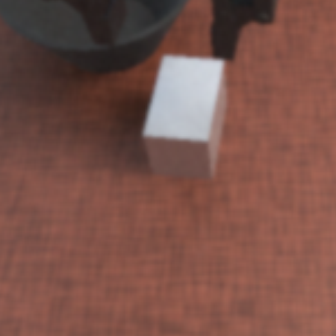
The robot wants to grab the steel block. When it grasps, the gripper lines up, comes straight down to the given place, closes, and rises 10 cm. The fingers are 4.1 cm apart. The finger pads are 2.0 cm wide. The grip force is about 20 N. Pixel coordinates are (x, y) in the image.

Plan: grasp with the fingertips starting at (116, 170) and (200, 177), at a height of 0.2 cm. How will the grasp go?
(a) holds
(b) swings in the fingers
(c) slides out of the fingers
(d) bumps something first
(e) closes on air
d
